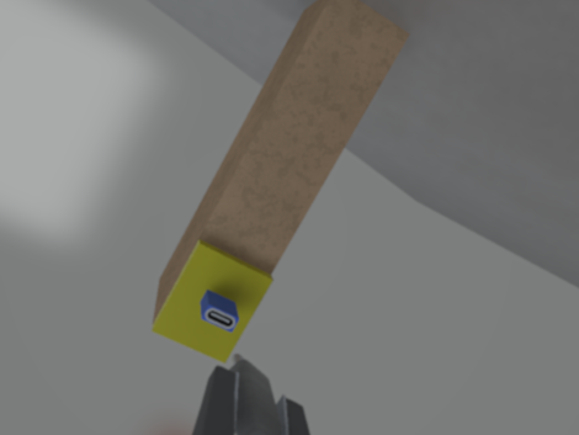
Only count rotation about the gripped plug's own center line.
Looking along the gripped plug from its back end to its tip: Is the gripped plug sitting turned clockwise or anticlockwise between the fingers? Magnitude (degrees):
16.7 degrees clockwise
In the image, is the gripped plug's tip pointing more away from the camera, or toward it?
Away
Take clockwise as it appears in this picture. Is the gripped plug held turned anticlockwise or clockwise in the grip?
Clockwise
